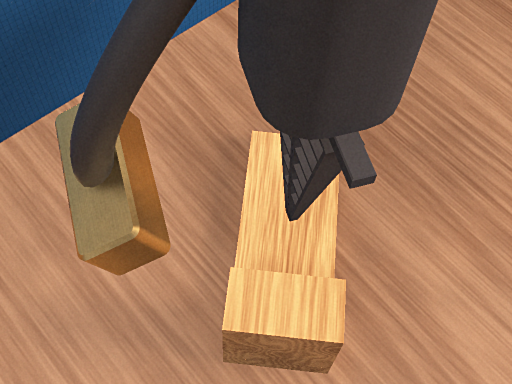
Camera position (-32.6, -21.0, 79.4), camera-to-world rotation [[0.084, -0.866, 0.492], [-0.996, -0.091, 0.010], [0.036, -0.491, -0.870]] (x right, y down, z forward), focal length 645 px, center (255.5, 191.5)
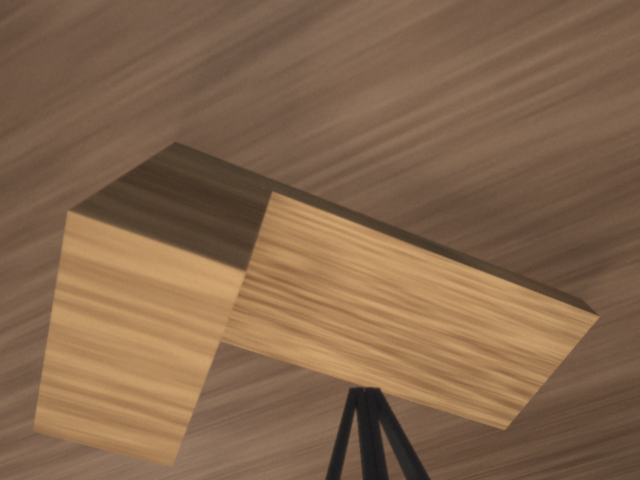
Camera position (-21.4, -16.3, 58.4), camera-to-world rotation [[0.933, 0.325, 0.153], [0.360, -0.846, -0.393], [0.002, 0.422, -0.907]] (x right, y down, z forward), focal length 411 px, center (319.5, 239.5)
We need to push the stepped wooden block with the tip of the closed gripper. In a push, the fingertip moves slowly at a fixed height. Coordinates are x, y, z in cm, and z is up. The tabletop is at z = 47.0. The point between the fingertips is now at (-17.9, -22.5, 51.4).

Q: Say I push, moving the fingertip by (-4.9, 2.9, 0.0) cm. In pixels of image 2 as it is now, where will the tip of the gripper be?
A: (180, 207)

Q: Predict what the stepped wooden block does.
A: It slides, and turns counterclockwise by about 15° (seen from above).

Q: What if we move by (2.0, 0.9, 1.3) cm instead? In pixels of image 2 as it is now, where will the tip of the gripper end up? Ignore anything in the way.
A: (479, 437)

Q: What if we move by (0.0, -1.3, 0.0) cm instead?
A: (342, 432)

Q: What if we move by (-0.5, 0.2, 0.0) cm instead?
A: (345, 382)

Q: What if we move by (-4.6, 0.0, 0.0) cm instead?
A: (165, 336)
